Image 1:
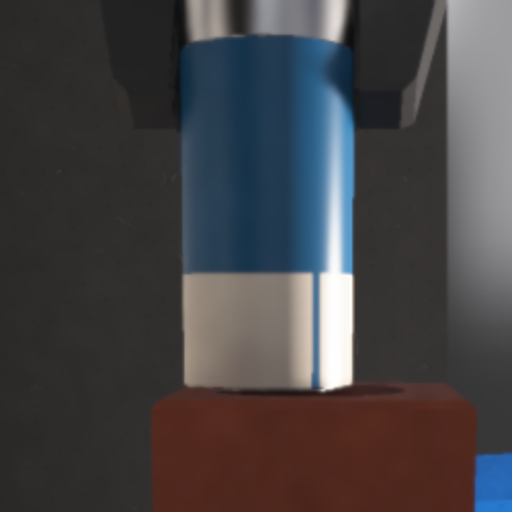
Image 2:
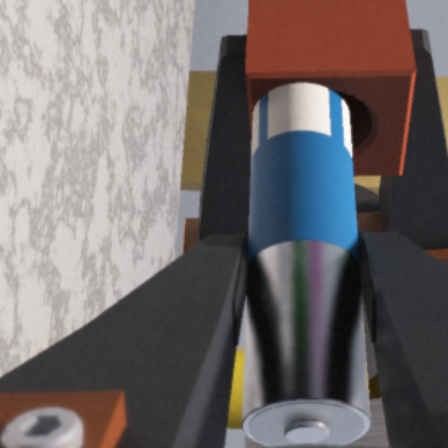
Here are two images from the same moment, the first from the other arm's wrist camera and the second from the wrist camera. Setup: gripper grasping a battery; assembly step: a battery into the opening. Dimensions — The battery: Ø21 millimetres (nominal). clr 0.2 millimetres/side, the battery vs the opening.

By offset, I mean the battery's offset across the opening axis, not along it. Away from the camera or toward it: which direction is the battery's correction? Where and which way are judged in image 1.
Toward the camera.

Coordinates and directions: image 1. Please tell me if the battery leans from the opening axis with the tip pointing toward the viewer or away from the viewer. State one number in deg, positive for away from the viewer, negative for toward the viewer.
0.0

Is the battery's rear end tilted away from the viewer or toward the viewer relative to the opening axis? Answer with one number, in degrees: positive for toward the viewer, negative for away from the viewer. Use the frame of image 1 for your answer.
0.0

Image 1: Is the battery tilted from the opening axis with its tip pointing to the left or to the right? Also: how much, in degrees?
0.0 degrees

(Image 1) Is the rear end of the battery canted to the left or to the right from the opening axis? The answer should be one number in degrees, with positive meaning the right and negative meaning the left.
0.0

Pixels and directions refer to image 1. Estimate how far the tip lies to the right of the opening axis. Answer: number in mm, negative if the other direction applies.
-5.1

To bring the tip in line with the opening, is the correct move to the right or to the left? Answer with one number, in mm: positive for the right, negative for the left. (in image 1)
5.1

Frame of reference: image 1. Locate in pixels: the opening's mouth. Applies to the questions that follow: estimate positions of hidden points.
(308, 389)

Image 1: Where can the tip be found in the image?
(268, 386)

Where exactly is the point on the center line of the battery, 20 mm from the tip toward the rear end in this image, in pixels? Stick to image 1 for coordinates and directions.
(267, 224)

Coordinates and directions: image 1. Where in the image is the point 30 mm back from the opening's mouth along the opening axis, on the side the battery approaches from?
(309, 137)

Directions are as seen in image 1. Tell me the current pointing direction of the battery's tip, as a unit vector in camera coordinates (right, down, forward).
[0.00, 0.99, 0.15]

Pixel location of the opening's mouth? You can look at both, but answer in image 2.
(325, 129)

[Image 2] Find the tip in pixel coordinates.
(301, 116)

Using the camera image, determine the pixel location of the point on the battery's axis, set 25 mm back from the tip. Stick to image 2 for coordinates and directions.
(302, 207)

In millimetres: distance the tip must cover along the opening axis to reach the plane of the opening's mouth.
0.2 mm

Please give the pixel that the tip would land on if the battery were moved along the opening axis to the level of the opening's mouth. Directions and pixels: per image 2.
(301, 116)

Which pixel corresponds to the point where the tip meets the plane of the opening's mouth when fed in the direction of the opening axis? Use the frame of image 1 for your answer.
(268, 387)

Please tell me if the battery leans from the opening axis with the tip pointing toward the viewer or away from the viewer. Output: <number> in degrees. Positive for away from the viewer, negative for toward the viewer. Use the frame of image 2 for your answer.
0.0
